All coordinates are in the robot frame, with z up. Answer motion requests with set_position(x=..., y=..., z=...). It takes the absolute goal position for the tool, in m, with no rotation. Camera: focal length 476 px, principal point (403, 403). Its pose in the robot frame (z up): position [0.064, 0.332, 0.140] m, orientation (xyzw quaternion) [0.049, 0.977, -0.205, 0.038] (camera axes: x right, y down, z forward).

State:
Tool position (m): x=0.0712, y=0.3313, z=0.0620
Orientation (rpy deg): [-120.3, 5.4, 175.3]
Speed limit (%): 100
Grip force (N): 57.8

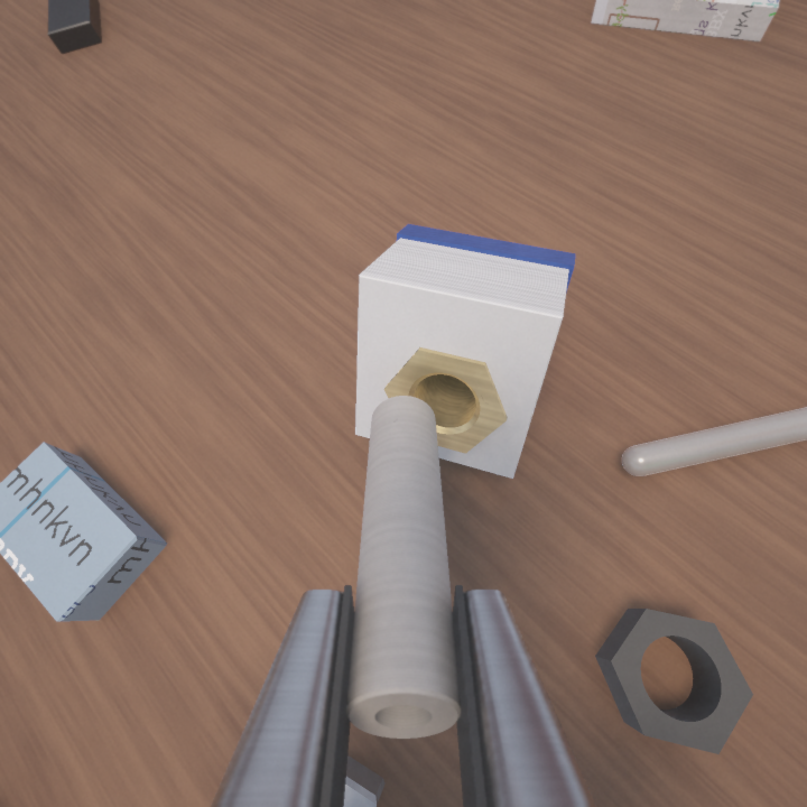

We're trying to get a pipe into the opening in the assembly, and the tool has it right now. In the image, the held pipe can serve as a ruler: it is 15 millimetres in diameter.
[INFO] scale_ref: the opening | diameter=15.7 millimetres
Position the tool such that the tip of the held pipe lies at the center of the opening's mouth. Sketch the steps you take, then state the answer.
Now at x=0.0712, y=0.3313, z=0.0620
Move by x=-0.0099, y=-0.0050, z=-0.0043
x: 0.0712 - 0.0099 = 0.0613
y: 0.3313 - 0.0050 = 0.3263
z: 0.0620 - 0.0043 = 0.0577
Answer: set_position(x=0.0613, y=0.3263, z=0.0577)
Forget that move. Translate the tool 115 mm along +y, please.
set_position(x=0.0712, y=0.4463, z=0.0620)
